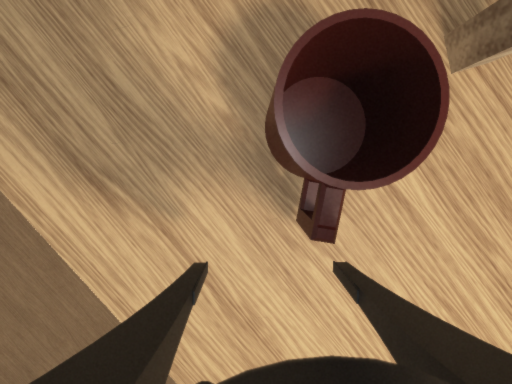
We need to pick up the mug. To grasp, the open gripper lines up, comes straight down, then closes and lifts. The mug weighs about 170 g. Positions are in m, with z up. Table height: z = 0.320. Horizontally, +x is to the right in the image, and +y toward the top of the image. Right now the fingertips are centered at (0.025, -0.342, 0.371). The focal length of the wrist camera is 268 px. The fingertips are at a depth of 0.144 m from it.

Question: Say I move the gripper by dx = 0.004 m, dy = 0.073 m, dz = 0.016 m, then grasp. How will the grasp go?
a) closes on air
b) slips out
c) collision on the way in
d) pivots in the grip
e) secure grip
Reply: e
